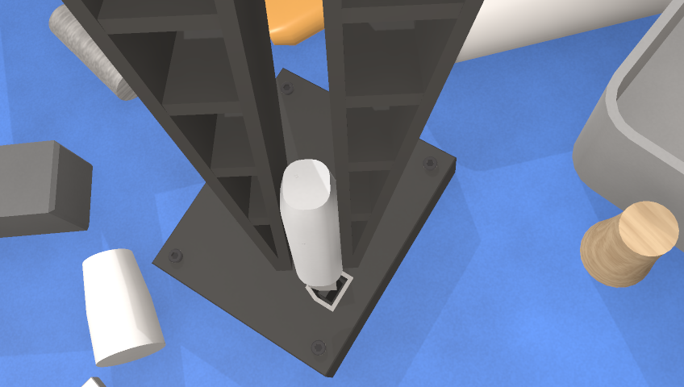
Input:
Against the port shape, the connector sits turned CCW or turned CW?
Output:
CCW
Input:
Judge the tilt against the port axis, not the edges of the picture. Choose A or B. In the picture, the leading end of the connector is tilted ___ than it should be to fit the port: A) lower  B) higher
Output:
A
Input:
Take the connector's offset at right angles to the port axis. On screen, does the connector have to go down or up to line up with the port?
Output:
Down
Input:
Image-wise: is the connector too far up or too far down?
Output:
Too far up
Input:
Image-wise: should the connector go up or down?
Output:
Down
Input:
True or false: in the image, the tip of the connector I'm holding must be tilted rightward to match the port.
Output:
True
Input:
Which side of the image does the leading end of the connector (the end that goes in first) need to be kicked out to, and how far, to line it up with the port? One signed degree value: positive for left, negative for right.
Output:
-6°
